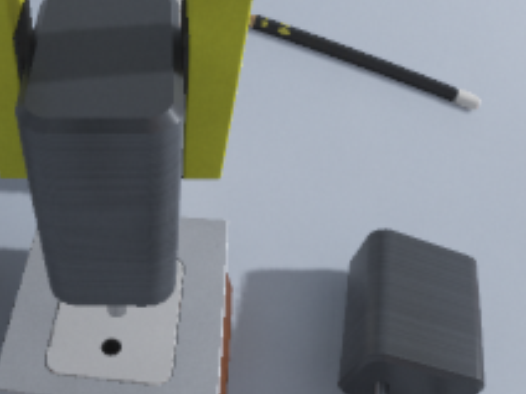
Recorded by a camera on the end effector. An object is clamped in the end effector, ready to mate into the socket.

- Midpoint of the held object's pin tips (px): (118, 274)
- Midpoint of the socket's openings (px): (117, 312)
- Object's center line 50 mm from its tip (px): (107, 106)
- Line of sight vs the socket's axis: 33°
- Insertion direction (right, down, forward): [0.02, 0.72, 0.69]
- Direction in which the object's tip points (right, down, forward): [0.00, 0.70, 0.71]
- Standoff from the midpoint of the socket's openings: 10.5 mm
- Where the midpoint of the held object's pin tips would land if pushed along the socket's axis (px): (121, 300)
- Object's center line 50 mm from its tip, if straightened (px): (102, 102)

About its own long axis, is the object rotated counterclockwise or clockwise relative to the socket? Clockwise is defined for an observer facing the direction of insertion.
Counterclockwise

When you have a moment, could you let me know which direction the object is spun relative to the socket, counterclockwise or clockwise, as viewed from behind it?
Counterclockwise

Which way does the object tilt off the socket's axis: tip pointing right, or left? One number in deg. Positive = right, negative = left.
-1

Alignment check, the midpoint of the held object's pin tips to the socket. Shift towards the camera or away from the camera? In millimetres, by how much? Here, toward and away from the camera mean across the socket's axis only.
Towards, 3.3 mm
